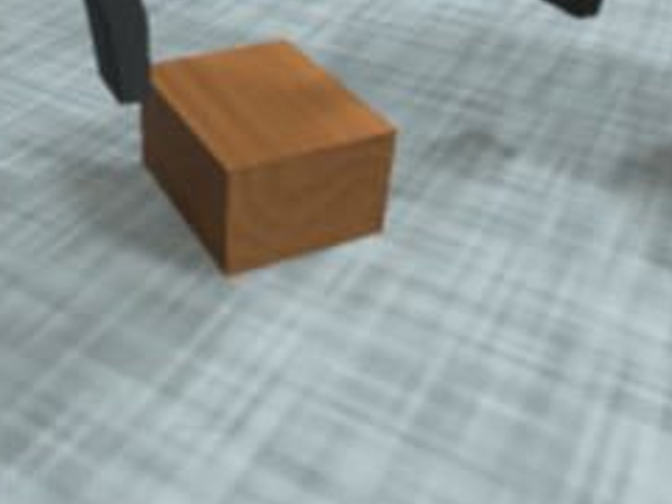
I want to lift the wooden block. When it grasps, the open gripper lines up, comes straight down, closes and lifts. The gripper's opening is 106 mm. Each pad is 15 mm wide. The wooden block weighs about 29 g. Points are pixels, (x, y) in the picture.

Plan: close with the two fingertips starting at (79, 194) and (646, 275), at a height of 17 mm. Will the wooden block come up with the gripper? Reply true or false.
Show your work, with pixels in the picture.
Way in: clear.
The fingers overlap it by 9 mm from their tips.
They only catch its edge, so the first finger pushes it aside.
Answer: false
